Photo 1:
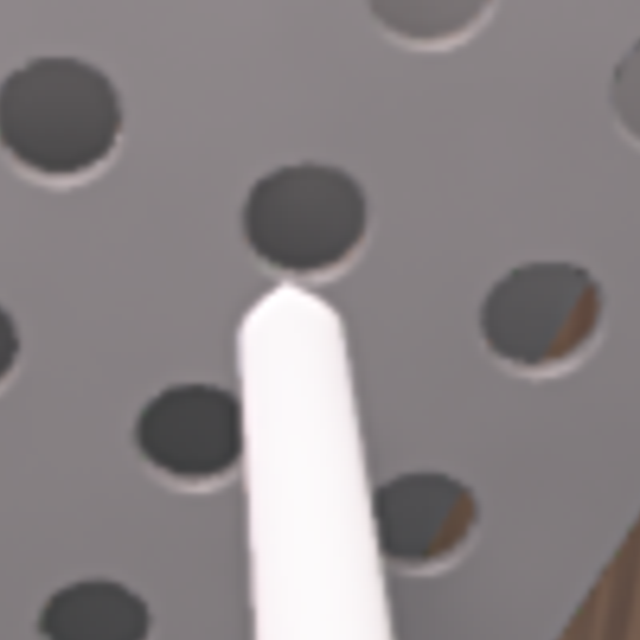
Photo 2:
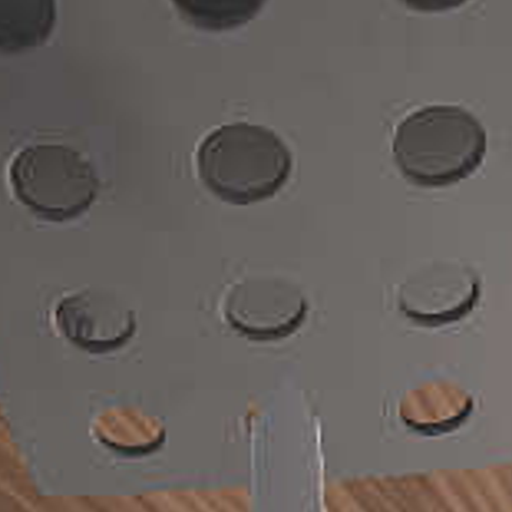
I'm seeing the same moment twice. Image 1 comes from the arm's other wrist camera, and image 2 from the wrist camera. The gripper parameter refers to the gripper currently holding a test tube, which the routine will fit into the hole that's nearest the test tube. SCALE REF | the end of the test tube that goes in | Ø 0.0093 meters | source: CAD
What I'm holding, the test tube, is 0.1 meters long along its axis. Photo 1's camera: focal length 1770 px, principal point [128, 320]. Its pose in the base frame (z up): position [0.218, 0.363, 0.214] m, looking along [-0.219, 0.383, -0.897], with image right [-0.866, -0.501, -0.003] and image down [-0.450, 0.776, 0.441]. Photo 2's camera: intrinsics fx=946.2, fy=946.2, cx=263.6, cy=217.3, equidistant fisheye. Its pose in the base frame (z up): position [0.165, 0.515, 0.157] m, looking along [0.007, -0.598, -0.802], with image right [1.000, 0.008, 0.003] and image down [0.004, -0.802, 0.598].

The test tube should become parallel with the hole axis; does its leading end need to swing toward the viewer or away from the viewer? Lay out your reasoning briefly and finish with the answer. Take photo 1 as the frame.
If it were straight, the test tube would be seen about 26° from end-on
It's seen about 28° from end-on
Its back end leans 28 - 26 = 2° away from the viewer, so its leading end points toward the viewer
Answer: Away

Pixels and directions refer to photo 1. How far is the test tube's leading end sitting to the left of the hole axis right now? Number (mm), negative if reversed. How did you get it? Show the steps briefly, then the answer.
Leading end at [286, 296], hole at [306, 224]
Gap along the axis ≈ 17.6 mm
Pushed straight in, it lands at [273, 223]
Its miss has a component of 32.1 px to the left
Scale that way ≈ 9.81 px/mm
Offset = 32.1 / 9.81 = 3.3 mm
Answer: 3.3

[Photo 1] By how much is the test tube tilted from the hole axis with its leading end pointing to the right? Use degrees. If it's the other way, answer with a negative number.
2
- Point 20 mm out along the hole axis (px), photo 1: [325, 309]
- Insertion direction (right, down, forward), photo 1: [0.00, -0.44, 0.90]
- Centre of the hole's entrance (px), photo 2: [262, 309]
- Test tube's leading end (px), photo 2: [284, 384]
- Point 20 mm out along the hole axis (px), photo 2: [262, 404]
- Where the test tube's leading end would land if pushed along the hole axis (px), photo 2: [282, 302]
